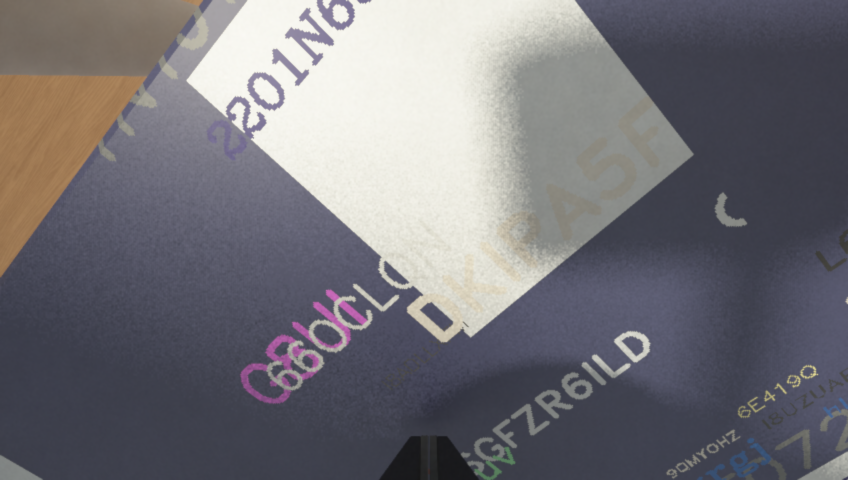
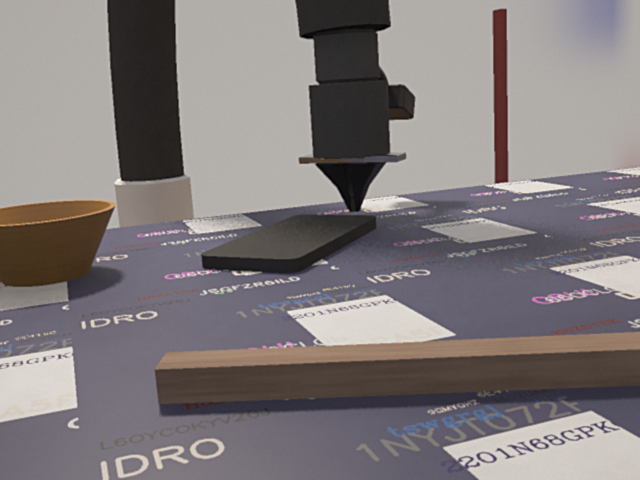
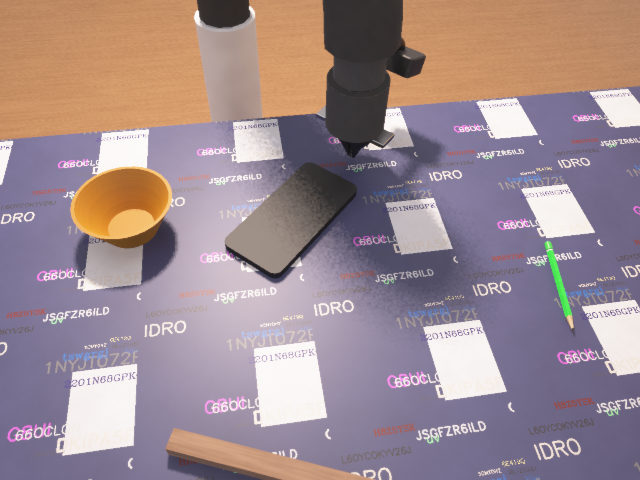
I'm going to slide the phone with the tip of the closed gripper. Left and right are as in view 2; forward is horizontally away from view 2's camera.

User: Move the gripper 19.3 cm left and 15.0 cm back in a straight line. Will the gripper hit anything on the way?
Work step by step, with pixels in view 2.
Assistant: Path of the gripper's tip: (354, 211) to (81, 264)
Height above the table: 0.4 cm to 0.4 cm
After 4.3 cm, a finger hits the phone at (312, 214).
Answer: Yes.
